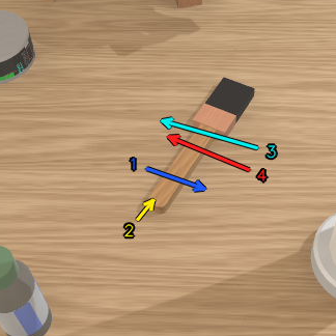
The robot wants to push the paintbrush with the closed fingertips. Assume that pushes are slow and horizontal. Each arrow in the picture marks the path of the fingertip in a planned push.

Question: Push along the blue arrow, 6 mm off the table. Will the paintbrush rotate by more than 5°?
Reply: Yes.

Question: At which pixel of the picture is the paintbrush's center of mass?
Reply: (206, 133)

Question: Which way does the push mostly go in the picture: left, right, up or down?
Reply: right

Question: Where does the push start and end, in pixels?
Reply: From (147, 168) to (203, 188)
